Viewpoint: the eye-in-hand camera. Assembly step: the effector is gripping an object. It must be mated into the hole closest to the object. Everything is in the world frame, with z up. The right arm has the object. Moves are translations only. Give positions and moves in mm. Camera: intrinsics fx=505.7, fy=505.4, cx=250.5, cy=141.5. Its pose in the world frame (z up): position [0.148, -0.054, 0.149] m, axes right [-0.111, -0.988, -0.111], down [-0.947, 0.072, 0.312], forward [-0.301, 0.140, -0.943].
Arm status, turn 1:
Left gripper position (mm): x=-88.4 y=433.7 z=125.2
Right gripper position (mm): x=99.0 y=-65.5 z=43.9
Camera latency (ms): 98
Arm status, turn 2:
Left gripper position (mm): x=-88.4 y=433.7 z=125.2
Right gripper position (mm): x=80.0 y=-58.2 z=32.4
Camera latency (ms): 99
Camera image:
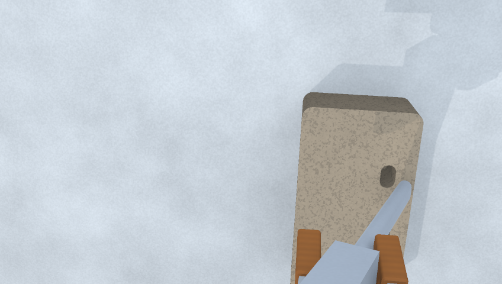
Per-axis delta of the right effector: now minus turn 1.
x=-19.0 y=7.3 z=-11.5

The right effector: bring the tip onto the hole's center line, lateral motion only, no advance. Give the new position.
x=84.9 y=-53.0 z=32.4
